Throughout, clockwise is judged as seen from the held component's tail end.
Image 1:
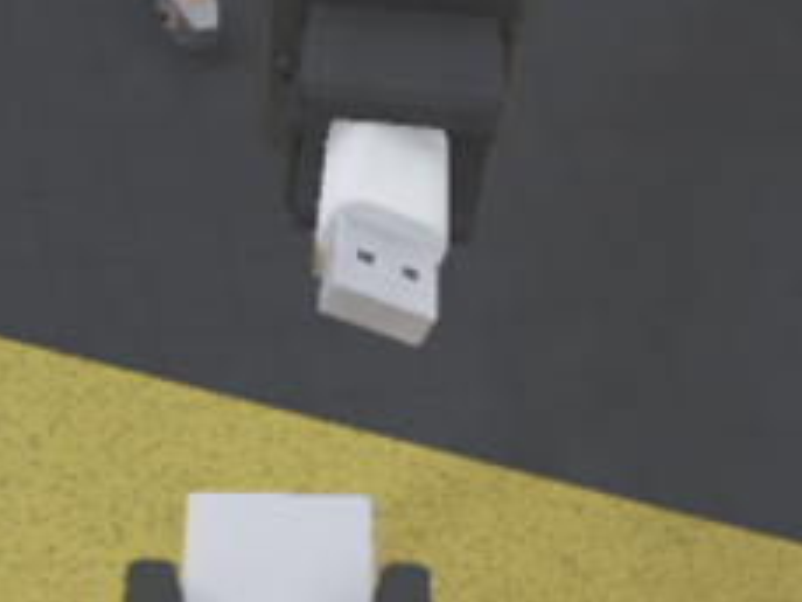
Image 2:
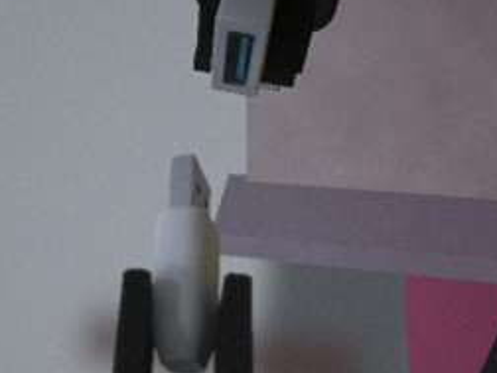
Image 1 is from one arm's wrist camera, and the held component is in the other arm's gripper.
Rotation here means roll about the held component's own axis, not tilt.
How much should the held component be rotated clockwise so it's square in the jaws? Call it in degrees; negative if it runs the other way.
18.3
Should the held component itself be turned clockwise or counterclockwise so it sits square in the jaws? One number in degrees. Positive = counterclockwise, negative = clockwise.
-18.3
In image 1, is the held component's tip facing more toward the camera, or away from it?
toward
